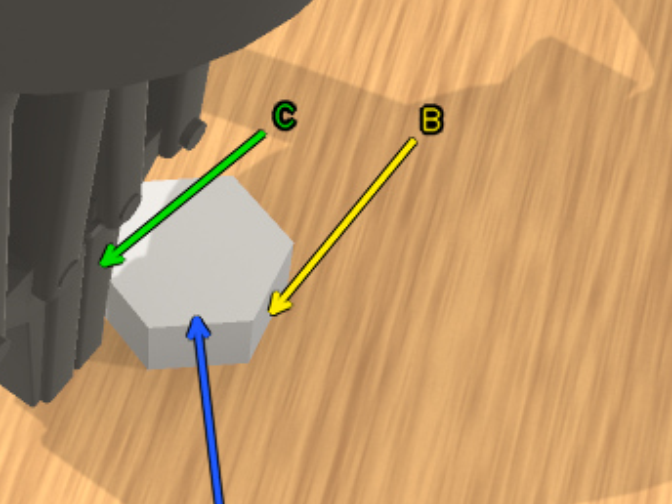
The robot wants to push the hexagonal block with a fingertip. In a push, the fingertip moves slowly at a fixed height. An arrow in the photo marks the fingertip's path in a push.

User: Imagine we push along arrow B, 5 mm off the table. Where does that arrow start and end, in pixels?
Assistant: From (413, 141) to (272, 311)

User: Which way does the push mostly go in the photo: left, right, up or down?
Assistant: down

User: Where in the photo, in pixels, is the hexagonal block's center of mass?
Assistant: (190, 271)

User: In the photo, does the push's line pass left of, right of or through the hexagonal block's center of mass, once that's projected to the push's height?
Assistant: Right of it

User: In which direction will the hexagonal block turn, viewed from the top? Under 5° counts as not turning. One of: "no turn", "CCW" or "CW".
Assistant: CW
